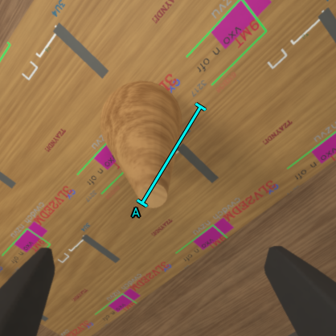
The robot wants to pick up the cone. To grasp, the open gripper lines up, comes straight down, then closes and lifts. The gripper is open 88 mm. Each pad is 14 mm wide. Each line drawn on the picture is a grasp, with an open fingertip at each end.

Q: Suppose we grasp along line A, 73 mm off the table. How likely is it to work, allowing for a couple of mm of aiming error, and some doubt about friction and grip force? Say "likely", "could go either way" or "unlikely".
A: unlikely
